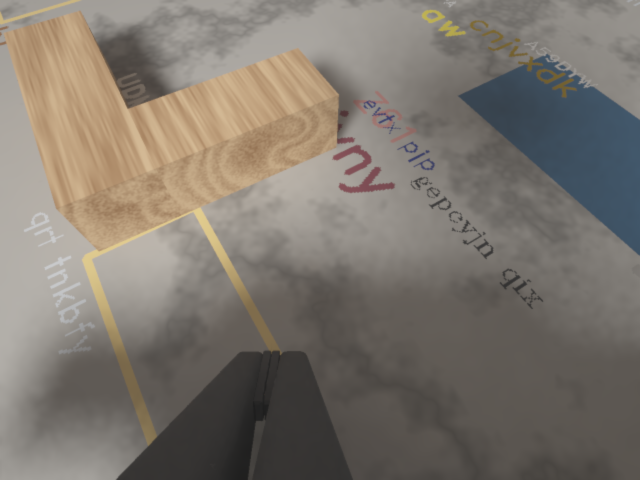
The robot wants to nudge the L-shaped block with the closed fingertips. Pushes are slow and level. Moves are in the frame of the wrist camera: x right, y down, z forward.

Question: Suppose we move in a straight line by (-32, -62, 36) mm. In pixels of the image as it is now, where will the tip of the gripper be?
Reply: (177, 110)

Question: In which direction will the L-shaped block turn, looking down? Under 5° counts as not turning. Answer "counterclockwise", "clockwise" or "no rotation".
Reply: counterclockwise
